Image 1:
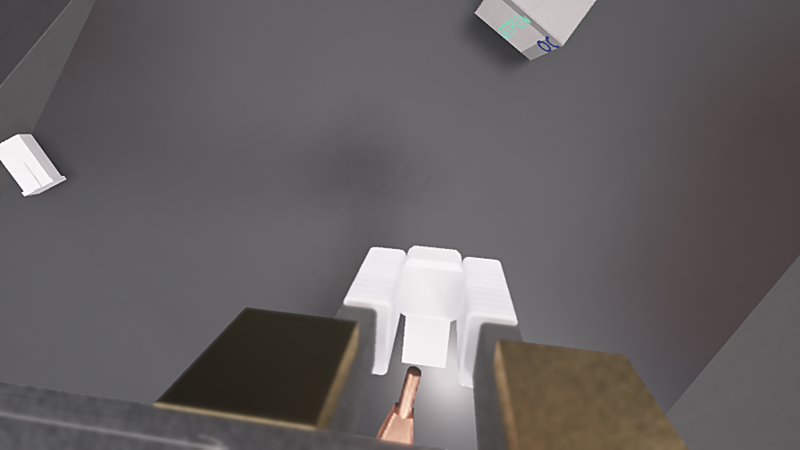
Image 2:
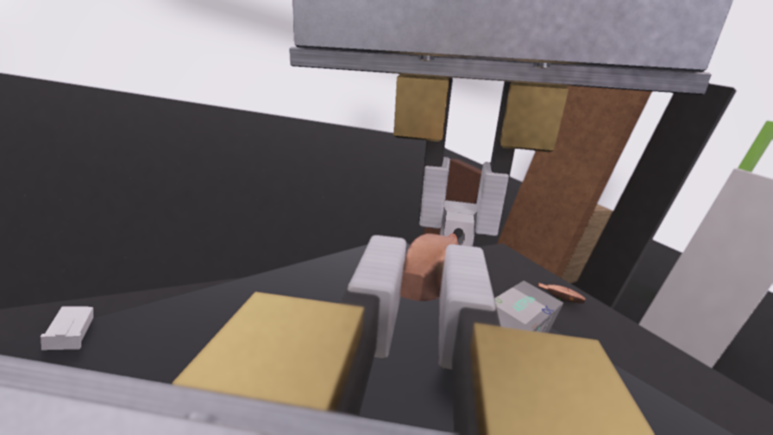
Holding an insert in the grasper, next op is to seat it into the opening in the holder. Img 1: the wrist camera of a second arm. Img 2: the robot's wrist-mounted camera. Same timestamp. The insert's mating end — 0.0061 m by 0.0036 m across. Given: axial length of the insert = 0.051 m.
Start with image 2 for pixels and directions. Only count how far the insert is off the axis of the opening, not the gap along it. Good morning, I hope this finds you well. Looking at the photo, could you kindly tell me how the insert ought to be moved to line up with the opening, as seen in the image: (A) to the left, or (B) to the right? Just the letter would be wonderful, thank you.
B

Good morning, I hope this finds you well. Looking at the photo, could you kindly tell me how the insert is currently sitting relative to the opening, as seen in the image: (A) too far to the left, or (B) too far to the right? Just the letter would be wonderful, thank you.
A

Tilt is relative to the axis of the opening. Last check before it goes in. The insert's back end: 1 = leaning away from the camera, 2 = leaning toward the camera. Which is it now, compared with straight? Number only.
2

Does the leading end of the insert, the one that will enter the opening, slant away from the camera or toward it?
away

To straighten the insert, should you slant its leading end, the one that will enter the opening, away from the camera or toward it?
toward

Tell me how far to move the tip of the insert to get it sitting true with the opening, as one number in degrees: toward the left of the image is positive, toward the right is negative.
9°
